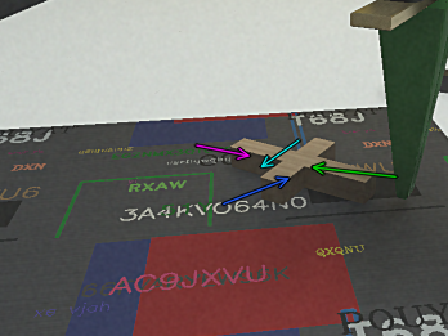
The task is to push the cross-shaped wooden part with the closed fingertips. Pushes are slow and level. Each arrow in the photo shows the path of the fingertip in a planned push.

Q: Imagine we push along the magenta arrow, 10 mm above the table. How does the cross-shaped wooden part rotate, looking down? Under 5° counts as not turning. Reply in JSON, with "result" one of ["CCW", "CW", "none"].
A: {"result": "none"}
